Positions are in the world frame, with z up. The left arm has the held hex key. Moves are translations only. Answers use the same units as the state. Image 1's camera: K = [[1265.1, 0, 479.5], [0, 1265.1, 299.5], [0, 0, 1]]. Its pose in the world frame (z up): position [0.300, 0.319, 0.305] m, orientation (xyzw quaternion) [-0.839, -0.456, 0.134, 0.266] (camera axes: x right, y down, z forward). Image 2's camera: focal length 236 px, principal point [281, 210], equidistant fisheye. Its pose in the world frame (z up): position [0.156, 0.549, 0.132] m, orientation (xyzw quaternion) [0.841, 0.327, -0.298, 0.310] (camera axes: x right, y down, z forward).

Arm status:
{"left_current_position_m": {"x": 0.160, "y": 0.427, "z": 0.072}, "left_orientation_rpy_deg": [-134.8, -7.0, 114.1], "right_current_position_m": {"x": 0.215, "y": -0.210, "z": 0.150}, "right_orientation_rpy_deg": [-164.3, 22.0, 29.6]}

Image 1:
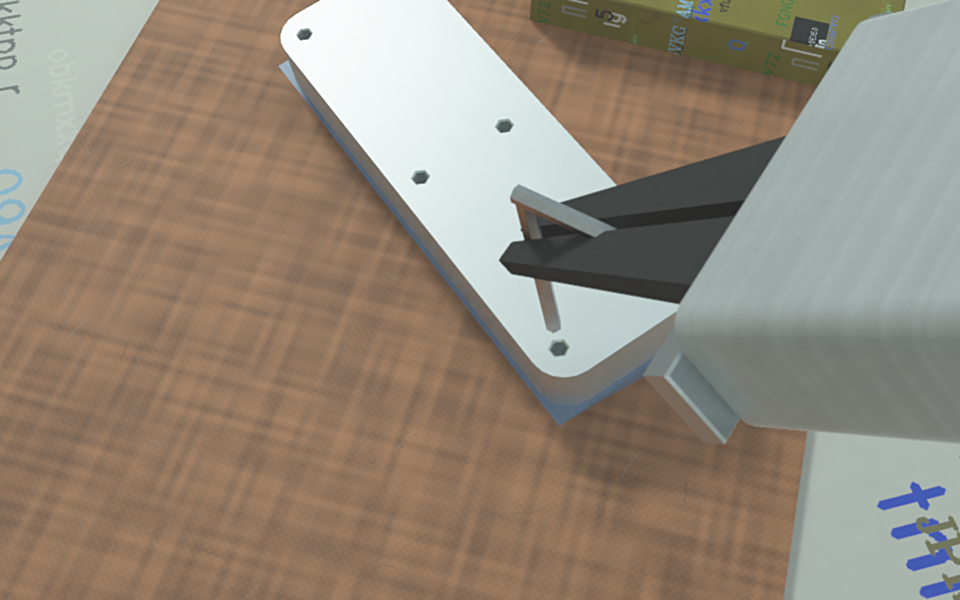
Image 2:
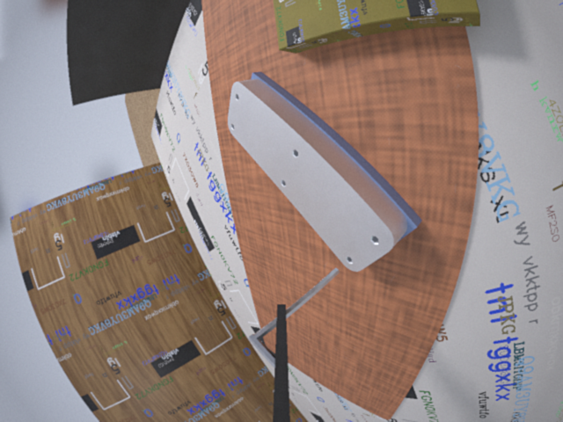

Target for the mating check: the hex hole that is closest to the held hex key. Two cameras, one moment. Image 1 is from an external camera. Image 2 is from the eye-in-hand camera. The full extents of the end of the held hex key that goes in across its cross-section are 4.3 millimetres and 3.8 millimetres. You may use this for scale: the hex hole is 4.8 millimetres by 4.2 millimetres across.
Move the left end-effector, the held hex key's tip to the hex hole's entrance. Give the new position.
{"x": 0.160, "y": 0.429, "z": 0.060}

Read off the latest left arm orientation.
[-134.8, -7.0, 114.1]
